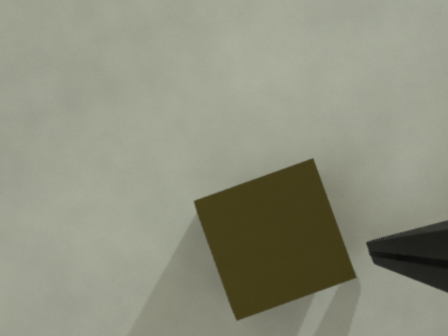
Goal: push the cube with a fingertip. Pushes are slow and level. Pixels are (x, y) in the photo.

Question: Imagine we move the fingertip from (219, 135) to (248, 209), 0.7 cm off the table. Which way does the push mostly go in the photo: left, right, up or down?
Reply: down

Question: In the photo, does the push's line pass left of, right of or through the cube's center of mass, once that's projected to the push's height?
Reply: Through it

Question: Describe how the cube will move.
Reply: It slides along with almost no turn.
